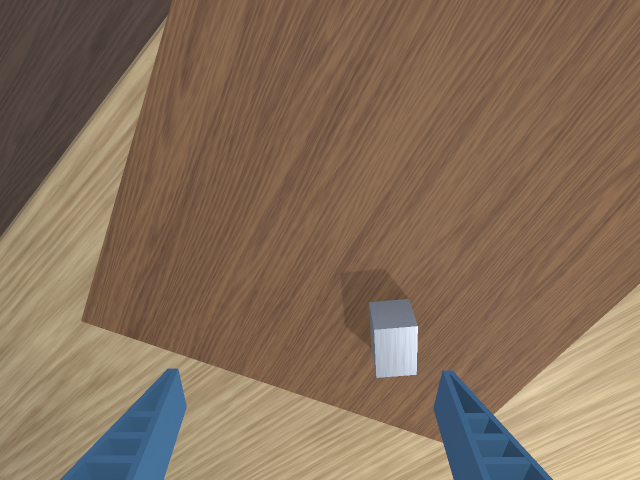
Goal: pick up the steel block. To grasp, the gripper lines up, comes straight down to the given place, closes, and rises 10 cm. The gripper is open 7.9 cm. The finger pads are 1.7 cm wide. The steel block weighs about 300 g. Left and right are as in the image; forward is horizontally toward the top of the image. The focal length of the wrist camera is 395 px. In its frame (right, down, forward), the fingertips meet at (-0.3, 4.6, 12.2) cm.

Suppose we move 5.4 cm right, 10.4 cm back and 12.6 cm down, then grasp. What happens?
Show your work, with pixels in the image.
Open fingertips: (334, 342) and (444, 343)
Their height above the table: 1.7 cm
Way in: clear.
The fingers overlap it by 1.2 cm from their tips.
Width at the pads: 2.9 cm
Once gripped, the pads press on it head-on.
Weight: about 300 g
Center of mass: (392, 338), 0.2 cm horizontally from the middle of where it's gripped
The pads can hold that.
Answer: It's held firmly, and lifts cleanly.

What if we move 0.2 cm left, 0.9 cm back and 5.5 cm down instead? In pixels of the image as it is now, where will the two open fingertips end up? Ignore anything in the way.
(218, 300) and (397, 302)

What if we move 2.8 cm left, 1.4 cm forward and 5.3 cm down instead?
(147, 258) and (340, 260)
